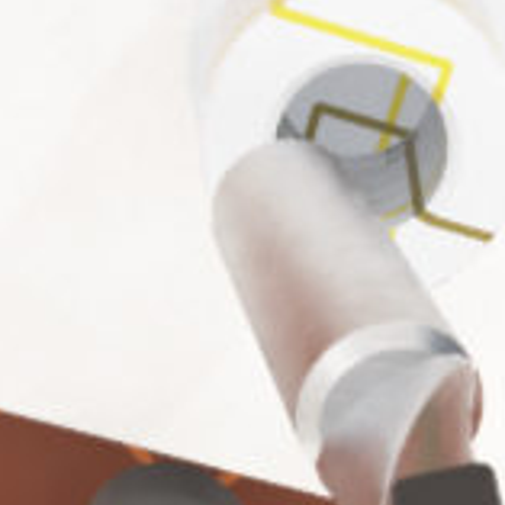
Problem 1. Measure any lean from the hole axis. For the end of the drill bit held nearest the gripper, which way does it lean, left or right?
right
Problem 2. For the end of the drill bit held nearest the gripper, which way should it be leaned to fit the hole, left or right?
left
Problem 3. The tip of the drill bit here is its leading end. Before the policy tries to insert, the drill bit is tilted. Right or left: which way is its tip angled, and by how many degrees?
Left, 11 degrees
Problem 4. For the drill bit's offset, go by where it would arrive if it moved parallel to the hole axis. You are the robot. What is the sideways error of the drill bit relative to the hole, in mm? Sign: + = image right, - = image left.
-6 mm
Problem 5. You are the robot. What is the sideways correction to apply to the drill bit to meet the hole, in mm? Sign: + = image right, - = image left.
+6 mm
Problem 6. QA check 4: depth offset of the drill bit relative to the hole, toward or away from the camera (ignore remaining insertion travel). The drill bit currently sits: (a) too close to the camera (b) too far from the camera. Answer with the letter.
b
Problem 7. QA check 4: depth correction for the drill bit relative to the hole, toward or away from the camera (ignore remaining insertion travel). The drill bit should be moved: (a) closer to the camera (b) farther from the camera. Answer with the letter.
a
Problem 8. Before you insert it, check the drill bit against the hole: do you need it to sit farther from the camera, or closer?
Closer
